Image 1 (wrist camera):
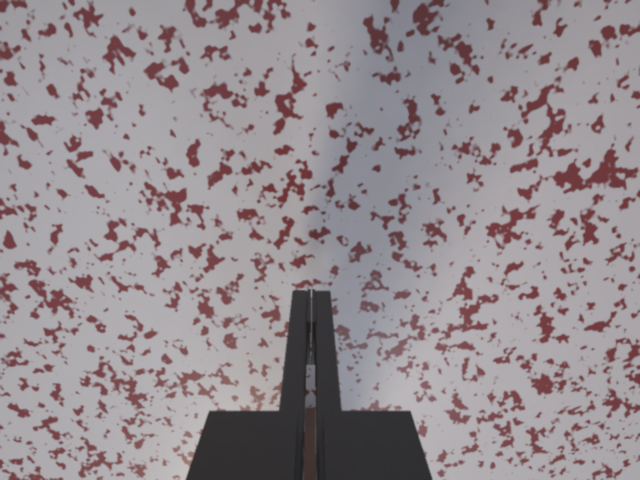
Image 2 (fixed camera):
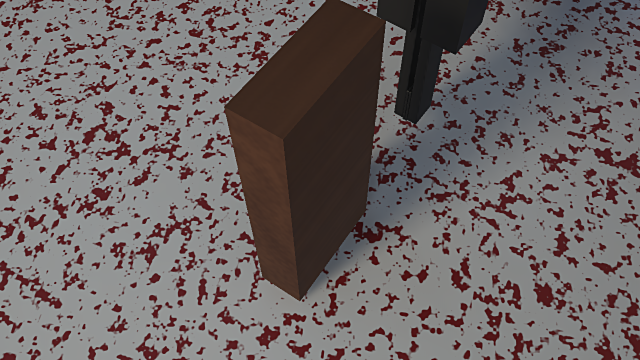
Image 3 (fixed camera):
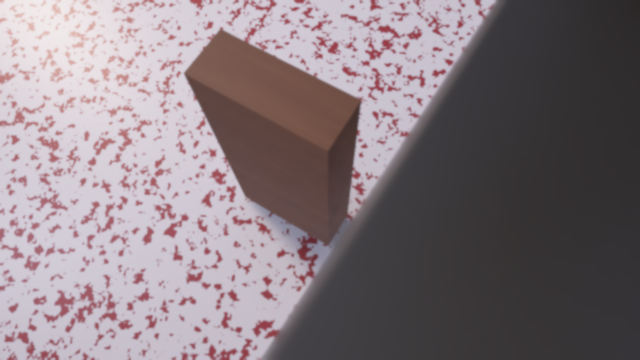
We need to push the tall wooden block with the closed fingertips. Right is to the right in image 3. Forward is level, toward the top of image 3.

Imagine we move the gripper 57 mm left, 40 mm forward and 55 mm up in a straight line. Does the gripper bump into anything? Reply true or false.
true
